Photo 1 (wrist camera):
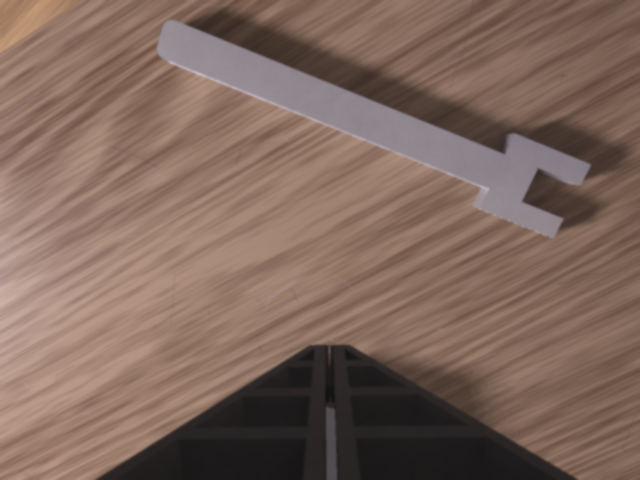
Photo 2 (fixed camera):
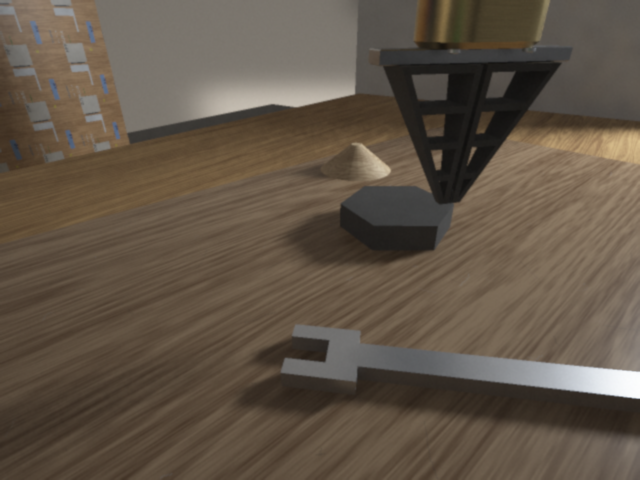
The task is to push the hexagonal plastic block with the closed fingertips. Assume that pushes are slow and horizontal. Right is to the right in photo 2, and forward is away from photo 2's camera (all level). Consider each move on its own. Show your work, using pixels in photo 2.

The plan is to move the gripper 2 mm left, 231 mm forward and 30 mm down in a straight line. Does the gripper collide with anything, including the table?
Path of the gripper's tip: (447, 201) to (378, 142)
Height above the table: 52 mm to 23 mm
Nothing is in the way.
Answer: No.

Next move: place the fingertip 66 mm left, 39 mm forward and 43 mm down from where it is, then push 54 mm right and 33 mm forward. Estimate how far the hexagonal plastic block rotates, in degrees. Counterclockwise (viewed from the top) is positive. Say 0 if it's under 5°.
Center of mass: (396, 215)
Path: (320, 238) to (393, 216)
Looking along the push, its line passes 1 mm right of the center of mass.
That leaves almost no lever to turn it.
Answer: 0

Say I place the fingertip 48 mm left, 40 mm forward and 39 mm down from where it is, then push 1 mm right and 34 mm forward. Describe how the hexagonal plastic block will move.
Center of mass: (396, 215)
Path: (348, 232) to (346, 210)
Looking along the push, its line passes 37 mm left of the center of mass.
Pushing on the left turns it clockwise.
Answer: It slides, and turns clockwise by about 15° (seen from above).

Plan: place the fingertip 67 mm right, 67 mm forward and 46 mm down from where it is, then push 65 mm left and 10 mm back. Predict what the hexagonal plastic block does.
Center of mass: (396, 215)
Path: (502, 223) to (416, 230)
Looking along the push, its line passes 20 mm left of the center of mass.
Pushing on the left turns it clockwise.
Answer: It slides, and turns clockwise by about 25° (seen from above).
